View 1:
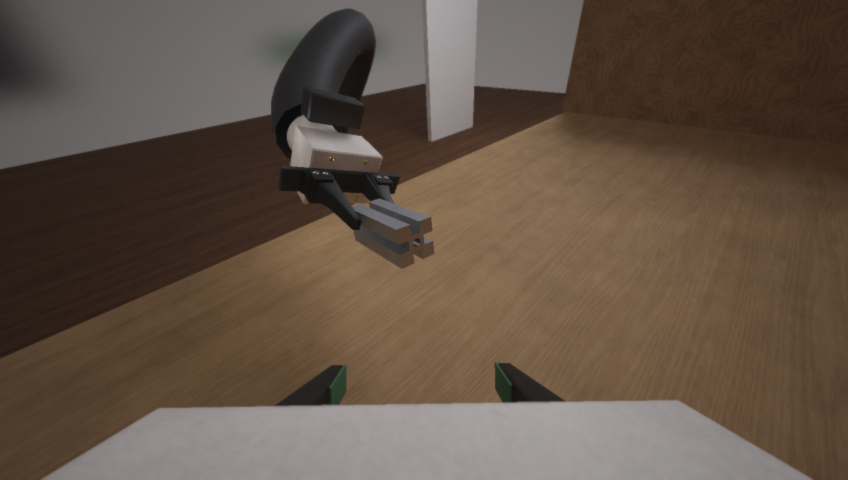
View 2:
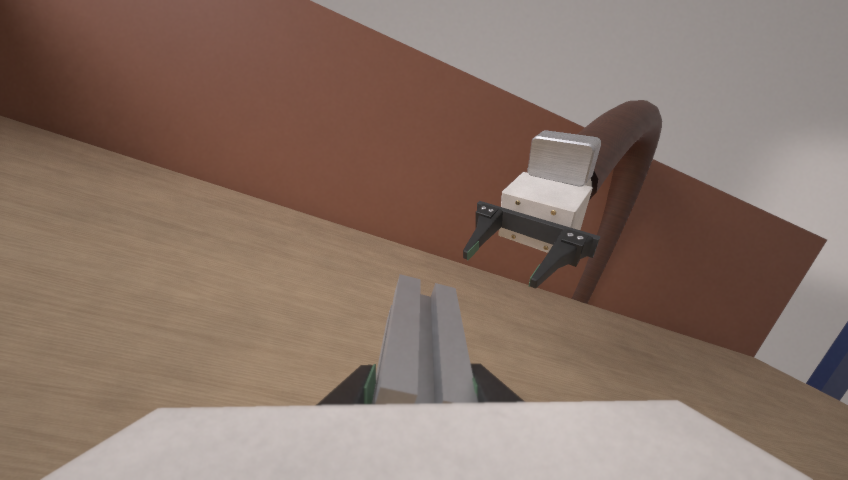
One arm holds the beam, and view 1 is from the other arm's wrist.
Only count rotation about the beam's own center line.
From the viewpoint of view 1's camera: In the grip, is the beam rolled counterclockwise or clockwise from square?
Counterclockwise
